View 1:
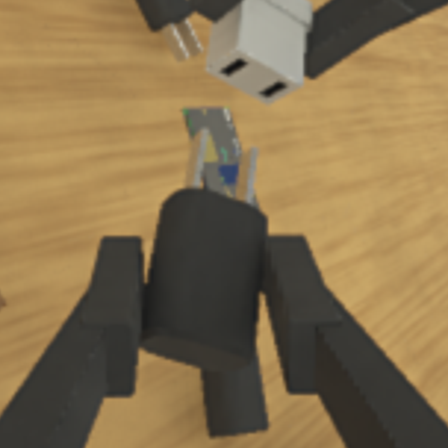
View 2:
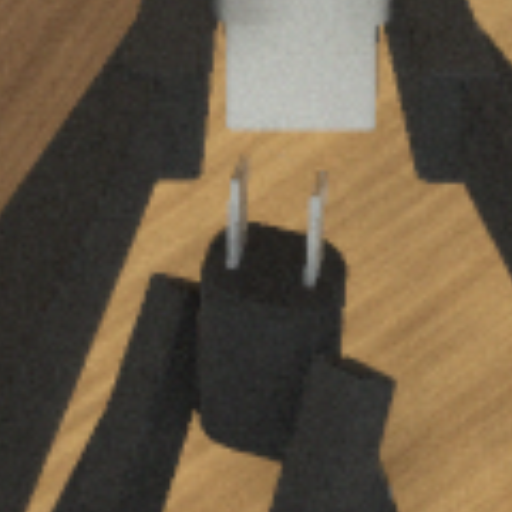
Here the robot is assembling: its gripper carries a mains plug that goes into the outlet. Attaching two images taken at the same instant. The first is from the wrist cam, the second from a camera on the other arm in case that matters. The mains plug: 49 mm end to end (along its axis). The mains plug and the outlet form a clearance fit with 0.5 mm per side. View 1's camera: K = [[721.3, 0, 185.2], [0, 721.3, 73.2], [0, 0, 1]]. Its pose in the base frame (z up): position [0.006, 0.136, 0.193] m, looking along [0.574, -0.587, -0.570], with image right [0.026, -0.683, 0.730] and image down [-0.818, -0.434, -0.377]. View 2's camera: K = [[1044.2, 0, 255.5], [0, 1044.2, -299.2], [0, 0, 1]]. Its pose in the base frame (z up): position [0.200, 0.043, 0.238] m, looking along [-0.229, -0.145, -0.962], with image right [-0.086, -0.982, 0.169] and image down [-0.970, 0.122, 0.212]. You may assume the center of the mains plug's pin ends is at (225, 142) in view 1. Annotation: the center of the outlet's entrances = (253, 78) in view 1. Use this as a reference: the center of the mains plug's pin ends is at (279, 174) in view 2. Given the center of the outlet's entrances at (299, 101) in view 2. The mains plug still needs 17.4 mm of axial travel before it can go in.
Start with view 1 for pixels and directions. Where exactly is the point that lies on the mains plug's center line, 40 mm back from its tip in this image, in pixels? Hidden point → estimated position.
(199, 311)

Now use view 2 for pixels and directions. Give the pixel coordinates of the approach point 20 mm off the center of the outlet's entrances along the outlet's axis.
(298, 212)

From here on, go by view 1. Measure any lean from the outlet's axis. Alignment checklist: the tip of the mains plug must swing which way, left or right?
left

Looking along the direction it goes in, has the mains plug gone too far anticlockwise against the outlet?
Yes

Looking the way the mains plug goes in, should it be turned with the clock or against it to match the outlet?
With it

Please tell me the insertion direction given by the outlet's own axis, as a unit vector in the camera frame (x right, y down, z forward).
[0.13, -0.81, 0.57]

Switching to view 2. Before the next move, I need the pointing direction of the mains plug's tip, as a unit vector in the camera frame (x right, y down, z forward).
[0.04, -0.96, -0.29]

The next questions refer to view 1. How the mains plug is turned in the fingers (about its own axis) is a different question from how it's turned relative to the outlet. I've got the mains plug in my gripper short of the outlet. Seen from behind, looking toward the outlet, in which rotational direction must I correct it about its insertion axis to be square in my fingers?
Counter-clockwise

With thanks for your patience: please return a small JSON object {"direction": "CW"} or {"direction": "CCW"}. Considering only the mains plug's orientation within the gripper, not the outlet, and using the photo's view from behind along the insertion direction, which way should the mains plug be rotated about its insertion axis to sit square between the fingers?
{"direction": "CCW"}

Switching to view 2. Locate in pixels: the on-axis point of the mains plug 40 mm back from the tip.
(268, 372)

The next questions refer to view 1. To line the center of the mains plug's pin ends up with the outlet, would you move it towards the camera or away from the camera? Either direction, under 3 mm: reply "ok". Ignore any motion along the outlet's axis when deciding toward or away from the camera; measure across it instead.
ok

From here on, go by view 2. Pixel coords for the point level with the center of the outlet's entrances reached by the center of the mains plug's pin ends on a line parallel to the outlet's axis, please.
(279, 80)

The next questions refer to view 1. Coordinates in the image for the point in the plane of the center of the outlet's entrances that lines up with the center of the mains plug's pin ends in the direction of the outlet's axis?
(232, 81)

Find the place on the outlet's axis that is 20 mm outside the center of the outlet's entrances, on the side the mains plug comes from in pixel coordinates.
(247, 150)
